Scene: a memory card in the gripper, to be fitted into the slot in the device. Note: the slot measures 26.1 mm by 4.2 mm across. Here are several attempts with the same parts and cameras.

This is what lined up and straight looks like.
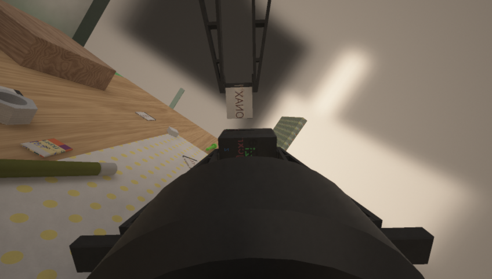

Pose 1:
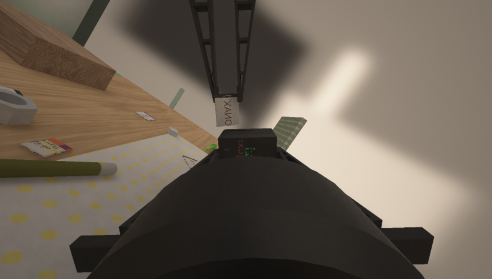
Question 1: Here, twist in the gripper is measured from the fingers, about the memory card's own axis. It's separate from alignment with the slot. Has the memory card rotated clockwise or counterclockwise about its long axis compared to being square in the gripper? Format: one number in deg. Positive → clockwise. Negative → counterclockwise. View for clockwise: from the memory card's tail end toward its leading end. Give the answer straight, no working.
-25
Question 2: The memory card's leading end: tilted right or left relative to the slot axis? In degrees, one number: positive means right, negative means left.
0
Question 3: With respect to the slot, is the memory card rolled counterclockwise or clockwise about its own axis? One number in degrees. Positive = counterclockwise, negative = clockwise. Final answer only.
+25
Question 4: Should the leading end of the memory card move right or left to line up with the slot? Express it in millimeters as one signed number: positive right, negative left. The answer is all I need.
+11.8
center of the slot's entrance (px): (240, 130)

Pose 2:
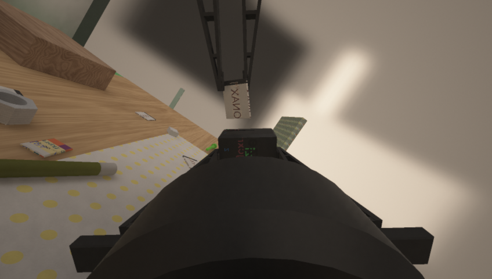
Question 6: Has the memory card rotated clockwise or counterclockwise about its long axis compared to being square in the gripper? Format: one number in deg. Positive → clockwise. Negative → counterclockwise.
+29
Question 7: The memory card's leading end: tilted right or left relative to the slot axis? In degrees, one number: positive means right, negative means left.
+4
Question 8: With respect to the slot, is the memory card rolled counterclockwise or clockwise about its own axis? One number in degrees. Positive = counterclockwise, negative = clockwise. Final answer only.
-29
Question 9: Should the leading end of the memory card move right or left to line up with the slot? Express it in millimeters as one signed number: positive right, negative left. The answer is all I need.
+1.4
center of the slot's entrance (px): (240, 130)

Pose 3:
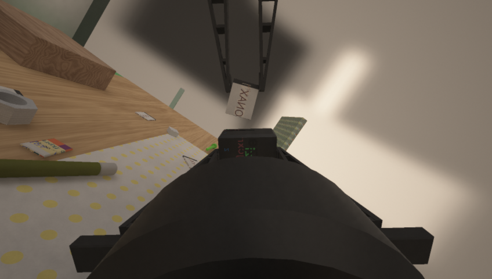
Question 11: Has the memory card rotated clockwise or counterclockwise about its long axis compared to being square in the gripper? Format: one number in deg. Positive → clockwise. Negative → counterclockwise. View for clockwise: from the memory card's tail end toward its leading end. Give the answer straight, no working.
-7
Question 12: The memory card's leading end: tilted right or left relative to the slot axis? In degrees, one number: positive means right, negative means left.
-17
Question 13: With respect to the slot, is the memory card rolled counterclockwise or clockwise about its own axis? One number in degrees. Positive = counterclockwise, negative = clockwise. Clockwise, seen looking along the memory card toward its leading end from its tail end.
+6
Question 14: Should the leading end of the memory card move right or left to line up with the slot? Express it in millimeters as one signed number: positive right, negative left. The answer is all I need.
+1.7
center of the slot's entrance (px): (240, 130)

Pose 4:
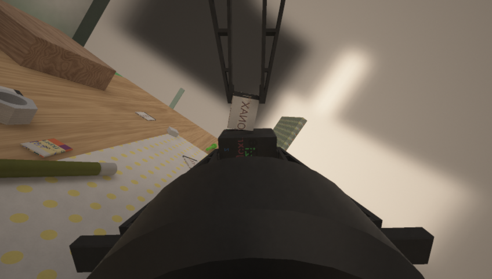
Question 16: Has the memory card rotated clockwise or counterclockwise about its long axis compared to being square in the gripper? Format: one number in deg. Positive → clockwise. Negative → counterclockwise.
-21
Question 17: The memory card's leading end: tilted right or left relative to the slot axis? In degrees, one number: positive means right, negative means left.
-13
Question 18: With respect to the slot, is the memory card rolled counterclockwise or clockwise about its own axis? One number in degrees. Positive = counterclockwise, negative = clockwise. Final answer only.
+21
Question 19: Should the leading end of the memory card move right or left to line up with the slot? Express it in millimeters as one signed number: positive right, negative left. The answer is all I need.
0.0
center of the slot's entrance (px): (240, 130)

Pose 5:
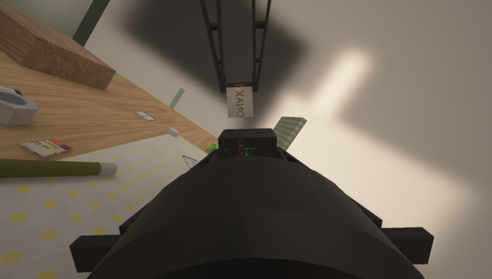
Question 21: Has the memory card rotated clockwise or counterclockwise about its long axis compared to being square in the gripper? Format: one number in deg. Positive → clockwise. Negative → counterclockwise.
0
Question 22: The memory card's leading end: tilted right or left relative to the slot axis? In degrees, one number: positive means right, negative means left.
+1
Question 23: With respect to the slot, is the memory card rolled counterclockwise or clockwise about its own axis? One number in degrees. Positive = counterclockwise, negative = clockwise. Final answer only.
0
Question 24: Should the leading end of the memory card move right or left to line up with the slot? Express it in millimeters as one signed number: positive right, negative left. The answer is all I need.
-0.8
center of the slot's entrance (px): (240, 130)

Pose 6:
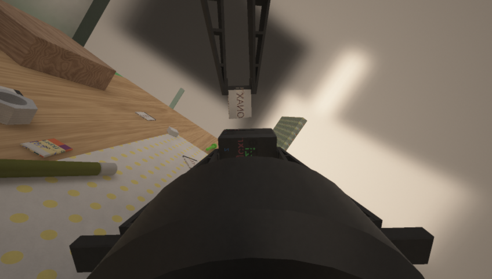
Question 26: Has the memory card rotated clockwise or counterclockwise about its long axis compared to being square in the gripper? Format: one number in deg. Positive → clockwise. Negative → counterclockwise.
-3
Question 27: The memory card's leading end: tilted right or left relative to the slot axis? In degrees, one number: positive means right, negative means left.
0
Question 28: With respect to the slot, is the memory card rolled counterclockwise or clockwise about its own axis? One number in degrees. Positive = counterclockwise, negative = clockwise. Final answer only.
+23
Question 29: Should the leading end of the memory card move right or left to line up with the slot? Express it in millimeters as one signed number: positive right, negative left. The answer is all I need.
-0.5
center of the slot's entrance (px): (240, 130)

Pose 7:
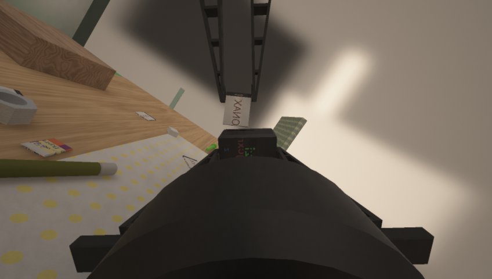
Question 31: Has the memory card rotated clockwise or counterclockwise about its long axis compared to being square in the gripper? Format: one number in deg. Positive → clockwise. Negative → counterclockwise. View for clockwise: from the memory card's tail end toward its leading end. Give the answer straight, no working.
-1
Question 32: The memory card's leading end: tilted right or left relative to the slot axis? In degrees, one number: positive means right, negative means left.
-9
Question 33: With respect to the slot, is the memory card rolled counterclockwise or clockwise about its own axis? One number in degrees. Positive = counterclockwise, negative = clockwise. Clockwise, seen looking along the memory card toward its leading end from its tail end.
0
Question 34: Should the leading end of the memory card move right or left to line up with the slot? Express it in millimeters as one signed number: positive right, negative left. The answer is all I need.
+4.6
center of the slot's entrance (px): (240, 130)
